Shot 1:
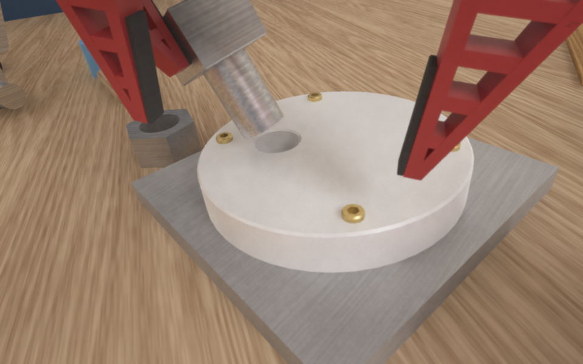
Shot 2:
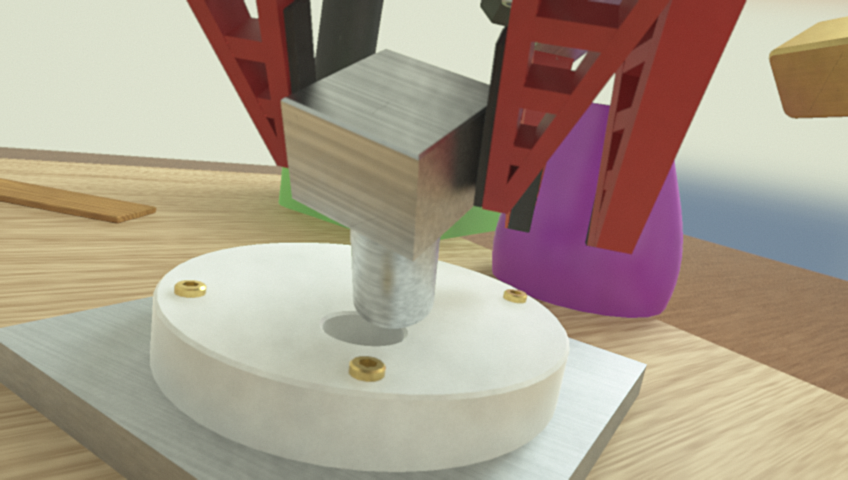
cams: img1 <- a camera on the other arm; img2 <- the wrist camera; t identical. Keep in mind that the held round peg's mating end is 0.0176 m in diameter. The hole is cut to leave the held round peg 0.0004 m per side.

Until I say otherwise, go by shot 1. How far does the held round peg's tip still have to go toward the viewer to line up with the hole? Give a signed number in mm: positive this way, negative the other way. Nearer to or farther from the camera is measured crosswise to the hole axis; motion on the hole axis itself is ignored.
-4.2

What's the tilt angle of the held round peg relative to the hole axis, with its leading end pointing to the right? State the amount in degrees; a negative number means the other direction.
+23

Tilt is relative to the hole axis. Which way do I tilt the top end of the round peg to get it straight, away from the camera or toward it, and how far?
Toward the camera, 17 degrees
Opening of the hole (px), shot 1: (276, 140)
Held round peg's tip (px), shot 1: (264, 126)
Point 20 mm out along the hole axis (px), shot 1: (270, 93)
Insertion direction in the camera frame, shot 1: [0.10, 0.81, 0.58]
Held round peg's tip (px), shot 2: (393, 297)
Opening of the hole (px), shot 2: (364, 327)
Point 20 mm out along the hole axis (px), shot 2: (376, 241)
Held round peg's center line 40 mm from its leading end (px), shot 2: (398, 136)
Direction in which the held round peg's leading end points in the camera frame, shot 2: [-0.05, 0.76, 0.65]
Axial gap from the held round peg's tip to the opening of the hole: 8.7 mm
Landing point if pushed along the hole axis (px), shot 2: (387, 334)
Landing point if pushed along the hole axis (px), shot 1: (267, 146)

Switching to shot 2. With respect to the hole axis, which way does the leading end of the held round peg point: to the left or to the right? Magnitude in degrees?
Right, 5°

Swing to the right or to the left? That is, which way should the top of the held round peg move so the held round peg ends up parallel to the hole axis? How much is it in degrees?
Right, 5°
